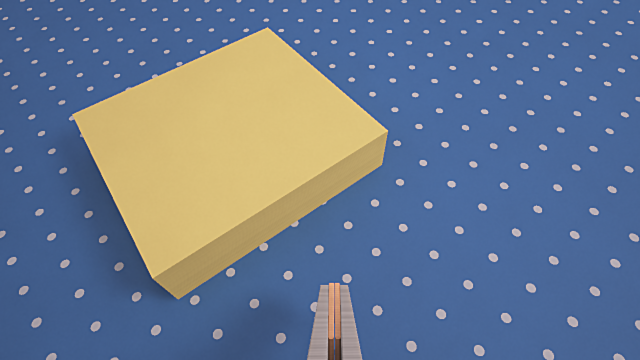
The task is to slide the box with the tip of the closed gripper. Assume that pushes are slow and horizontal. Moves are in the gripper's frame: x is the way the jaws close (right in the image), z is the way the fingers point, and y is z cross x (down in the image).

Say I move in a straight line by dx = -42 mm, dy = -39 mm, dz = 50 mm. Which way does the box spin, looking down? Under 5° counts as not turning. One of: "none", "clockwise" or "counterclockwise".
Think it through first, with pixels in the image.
The push goes from [334, 296] to [239, 151].
In the image, it goes mostly up.
The center of mass is at [230, 140]. Projected to the push's height, it's at [226, 128].
The push's line passes through the center of mass.
Pushing up, through the center of mass, slides it with almost no turn.
Answer: none

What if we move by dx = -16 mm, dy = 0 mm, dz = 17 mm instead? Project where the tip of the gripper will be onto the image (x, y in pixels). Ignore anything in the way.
[292, 269]
